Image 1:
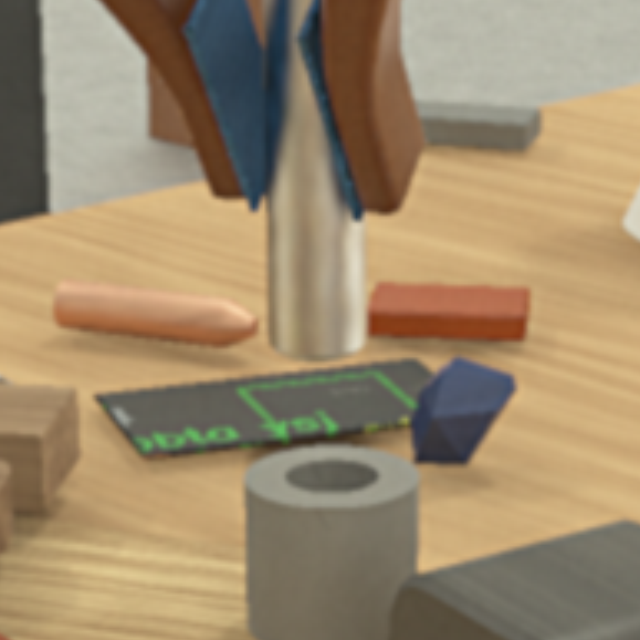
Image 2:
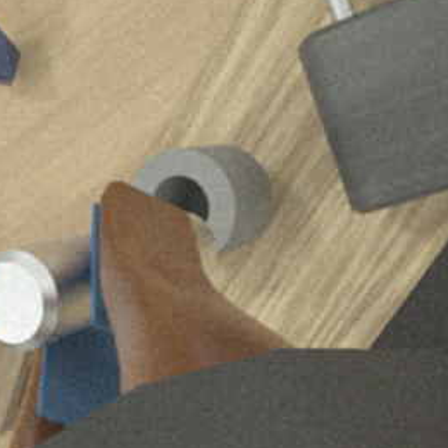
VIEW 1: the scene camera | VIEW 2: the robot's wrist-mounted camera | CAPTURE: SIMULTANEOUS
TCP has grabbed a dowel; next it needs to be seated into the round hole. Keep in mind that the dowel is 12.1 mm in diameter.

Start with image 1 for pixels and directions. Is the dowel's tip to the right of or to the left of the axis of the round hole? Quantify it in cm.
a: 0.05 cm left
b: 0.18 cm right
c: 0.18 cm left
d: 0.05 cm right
c

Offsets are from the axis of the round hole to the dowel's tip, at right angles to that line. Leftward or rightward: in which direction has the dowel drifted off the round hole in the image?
Leftward
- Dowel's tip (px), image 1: (317, 350)
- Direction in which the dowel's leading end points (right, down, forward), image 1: [-0.03, 0.95, 0.31]

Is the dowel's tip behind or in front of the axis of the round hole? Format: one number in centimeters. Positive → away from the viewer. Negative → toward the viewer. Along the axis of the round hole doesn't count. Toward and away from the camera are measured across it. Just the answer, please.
-1.17

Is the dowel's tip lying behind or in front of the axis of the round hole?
In front
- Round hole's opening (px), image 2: (179, 207)
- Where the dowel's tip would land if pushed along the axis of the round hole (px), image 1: (318, 509)
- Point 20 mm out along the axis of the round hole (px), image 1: (331, 329)
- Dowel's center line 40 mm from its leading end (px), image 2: (50, 289)
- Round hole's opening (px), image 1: (332, 476)
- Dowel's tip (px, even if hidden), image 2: (186, 247)
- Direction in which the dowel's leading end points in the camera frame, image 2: [0.51, -0.04, 0.86]
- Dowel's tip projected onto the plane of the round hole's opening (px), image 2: (234, 232)

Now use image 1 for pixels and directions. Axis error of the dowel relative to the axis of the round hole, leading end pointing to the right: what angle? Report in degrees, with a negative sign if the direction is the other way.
0

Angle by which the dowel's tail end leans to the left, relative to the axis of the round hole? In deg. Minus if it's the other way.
0
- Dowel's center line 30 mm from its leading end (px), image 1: (315, 111)

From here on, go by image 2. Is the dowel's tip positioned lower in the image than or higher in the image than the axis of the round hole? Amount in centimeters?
Lower, 0.72 cm

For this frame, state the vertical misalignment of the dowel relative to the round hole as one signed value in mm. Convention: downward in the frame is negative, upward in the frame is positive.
-7.2 mm
